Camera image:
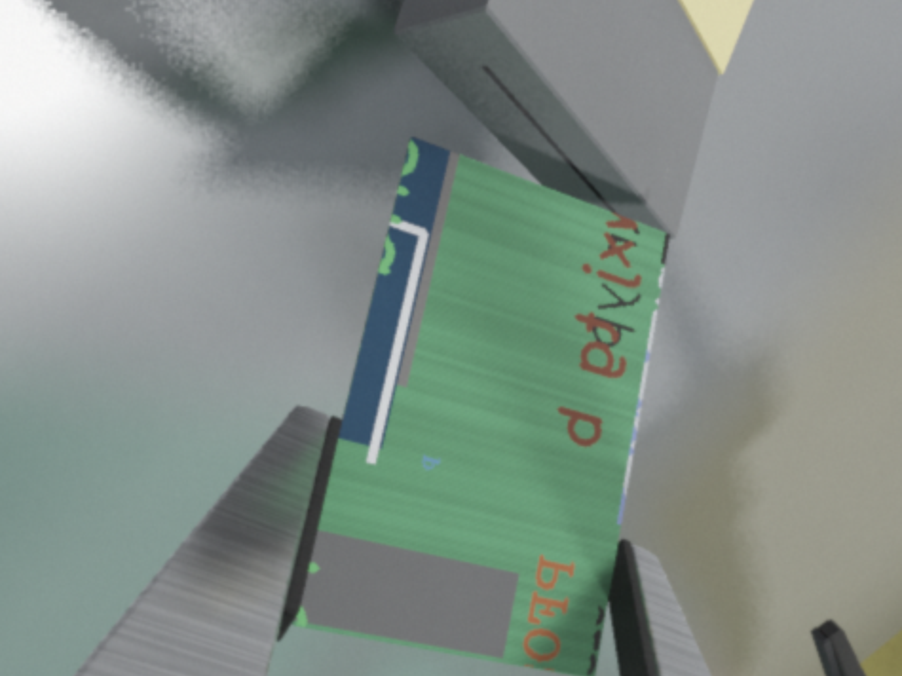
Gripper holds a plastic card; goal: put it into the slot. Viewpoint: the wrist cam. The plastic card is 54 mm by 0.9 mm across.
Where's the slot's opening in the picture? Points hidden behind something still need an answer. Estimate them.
(564, 156)
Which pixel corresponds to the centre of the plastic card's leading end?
(546, 188)
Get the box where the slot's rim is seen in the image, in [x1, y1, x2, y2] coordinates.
[484, 69, 627, 224]
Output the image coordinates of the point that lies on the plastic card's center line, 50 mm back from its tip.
(494, 446)
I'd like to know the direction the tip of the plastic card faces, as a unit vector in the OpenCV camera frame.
[0.20, -0.96, 0.19]
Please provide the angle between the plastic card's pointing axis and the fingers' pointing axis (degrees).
43°
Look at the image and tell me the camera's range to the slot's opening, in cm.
16.8 cm
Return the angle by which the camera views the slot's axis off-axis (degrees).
61°
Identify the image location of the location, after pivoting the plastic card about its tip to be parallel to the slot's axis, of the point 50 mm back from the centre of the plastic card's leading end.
(473, 441)
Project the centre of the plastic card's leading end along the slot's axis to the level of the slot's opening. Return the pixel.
(558, 148)
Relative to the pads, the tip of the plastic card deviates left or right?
left
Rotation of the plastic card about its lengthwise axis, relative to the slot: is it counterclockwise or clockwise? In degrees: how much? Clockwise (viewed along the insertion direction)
counterclockwise, 33°
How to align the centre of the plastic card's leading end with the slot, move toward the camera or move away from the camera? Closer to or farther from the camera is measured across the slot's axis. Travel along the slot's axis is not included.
away
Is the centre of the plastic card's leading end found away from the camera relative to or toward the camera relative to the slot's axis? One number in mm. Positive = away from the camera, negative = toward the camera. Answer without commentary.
-2.3
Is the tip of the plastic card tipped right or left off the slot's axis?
left
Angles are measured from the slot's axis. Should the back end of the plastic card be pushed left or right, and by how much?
Left, 4°
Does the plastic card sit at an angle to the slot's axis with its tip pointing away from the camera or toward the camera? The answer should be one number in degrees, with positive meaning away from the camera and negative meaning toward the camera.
0
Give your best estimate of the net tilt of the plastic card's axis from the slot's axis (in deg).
4°
